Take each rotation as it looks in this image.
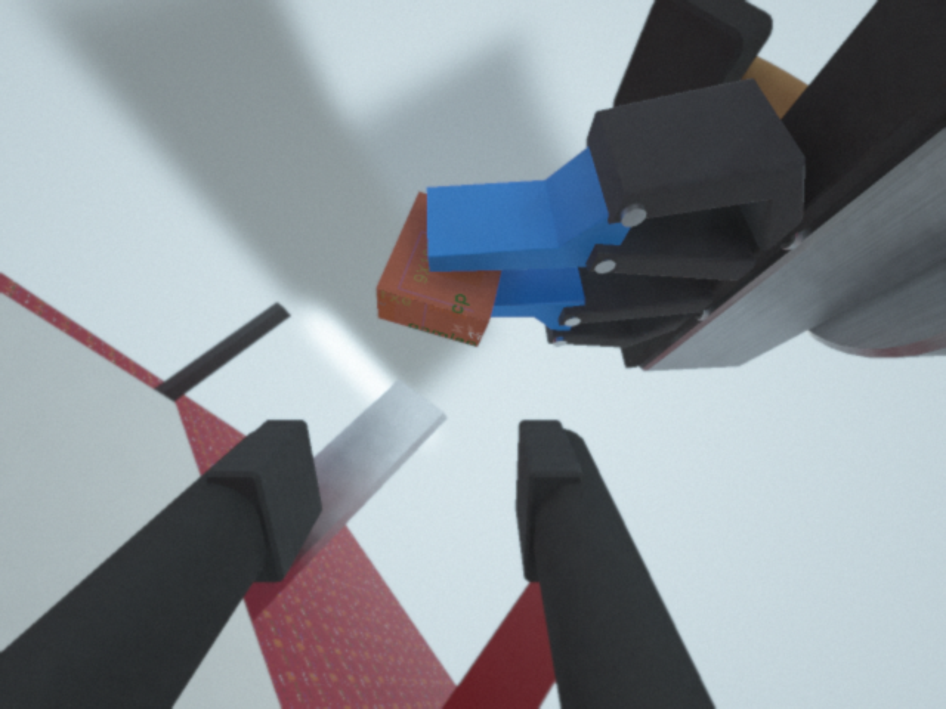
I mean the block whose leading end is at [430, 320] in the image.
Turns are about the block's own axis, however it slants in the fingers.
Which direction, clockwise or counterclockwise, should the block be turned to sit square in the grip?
counterclockwise
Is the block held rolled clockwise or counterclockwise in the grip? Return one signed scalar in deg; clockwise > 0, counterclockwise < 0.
9
